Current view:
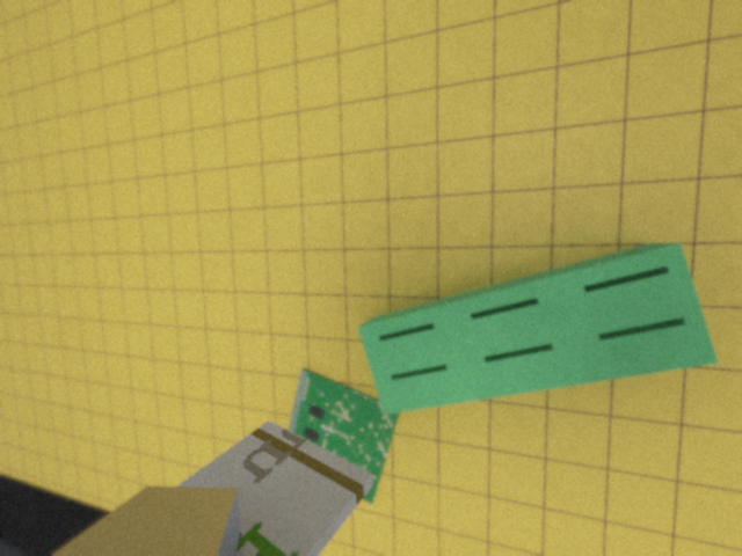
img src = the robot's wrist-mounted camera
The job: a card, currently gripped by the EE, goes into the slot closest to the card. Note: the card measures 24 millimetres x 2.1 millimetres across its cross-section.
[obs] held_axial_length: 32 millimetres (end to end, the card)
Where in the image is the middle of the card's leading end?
(315, 448)
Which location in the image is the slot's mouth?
(405, 332)
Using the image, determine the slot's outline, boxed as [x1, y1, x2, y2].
[378, 322, 434, 341]
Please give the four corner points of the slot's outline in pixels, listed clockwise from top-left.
(378, 336), (433, 322), (434, 328), (380, 341)
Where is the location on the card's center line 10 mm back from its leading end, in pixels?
(268, 491)
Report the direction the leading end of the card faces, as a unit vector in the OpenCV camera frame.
[0.57, -0.25, 0.78]
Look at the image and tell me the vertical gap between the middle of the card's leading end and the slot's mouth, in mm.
86.4
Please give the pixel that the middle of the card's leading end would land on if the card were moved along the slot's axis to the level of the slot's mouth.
(418, 327)
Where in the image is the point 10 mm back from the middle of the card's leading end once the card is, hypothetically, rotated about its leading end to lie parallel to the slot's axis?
(281, 488)
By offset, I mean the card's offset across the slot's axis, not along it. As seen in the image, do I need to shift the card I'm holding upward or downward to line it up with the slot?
downward
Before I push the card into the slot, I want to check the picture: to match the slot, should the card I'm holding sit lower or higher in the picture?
lower
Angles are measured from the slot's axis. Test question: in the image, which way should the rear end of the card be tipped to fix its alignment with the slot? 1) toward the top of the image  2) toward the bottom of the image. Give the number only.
1
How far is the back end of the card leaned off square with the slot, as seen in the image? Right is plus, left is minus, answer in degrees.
-16°
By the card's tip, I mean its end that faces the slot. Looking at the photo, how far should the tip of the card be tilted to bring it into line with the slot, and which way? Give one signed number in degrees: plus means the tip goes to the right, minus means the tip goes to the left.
-16°
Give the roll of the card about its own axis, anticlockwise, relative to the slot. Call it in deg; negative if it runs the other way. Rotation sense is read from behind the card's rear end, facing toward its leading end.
-19
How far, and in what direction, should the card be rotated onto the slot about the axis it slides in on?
19 degrees counterclockwise
